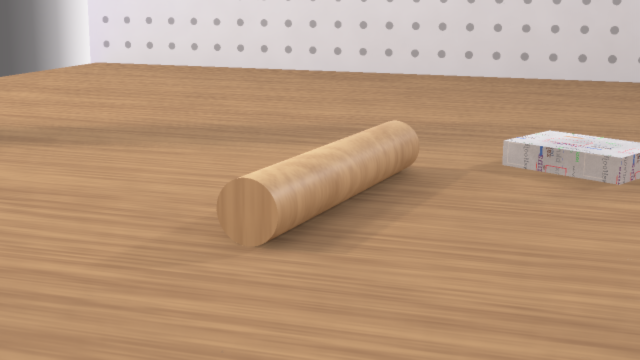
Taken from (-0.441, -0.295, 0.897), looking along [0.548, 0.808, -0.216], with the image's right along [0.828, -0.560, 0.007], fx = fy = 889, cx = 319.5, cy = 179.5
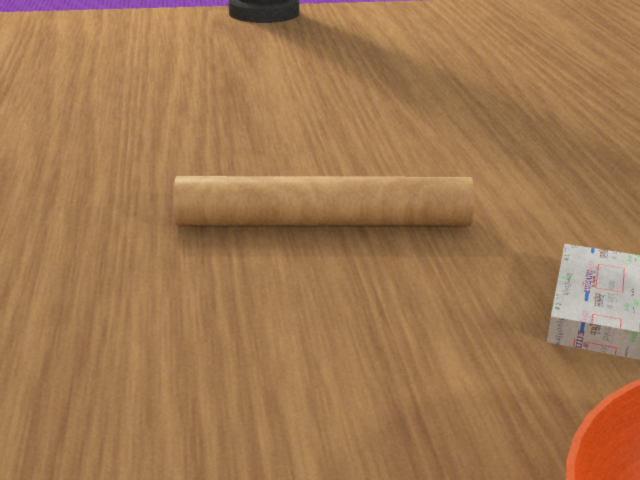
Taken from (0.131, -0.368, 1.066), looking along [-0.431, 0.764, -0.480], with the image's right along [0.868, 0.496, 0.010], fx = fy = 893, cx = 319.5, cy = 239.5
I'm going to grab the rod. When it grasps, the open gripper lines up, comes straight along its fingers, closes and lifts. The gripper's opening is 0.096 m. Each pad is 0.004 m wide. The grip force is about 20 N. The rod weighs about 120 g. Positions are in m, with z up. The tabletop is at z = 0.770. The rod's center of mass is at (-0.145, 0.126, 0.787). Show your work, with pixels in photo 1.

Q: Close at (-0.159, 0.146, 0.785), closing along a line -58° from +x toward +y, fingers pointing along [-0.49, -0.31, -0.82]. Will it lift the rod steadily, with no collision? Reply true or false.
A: Open fingertips: (227, 166) and (371, 180)
Their height above the table: 0.015 m
Way in: clear.
The fingers overlap it by 0.025 m from their tips.
Width at the pads: 0.033 m
Once gripped, the pads press on it head-on.
Weight: about 120 g
Center of mass: (334, 173)
The pads can hold that.
Answer: true
